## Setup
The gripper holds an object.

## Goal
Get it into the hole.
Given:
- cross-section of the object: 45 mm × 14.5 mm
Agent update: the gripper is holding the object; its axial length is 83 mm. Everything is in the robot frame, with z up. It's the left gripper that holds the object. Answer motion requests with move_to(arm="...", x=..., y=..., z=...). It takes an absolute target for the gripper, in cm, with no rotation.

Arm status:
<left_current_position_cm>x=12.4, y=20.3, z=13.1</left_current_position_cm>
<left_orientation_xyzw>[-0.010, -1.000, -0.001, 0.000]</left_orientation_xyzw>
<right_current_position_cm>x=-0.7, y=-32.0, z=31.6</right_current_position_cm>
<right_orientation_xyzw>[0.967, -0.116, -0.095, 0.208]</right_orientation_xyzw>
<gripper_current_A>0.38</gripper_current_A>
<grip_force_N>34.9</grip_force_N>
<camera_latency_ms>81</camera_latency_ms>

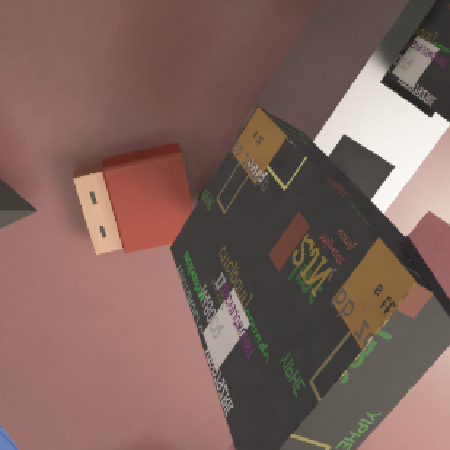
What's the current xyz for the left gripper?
x=12.4, y=20.3, z=13.1
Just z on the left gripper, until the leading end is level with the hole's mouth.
move_to(arm="left", x=12.4, y=20.3, z=12.3)
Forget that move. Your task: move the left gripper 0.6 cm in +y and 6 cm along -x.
move_to(arm="left", x=6.4, y=20.9, z=13.1)
